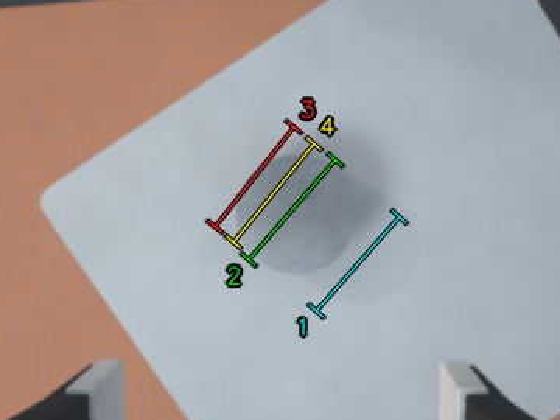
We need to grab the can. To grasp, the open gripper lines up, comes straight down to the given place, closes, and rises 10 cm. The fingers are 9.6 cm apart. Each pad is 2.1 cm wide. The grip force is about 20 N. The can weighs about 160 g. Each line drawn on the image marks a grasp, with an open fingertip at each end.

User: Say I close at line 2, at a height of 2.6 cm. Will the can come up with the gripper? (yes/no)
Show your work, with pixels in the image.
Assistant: Open fingertips: (248, 259) and (335, 160)
Way in: clear.
The fingers overlap it by 0.9 cm from their tips.
Width at the pads: 8.4 cm
Once gripped, the pads press on it head-on.
Weight: about 160 g
Center of mass: (297, 212), 0.4 cm horizontally from the middle of where it's gripped
The pads can hold that.
Answer: yes
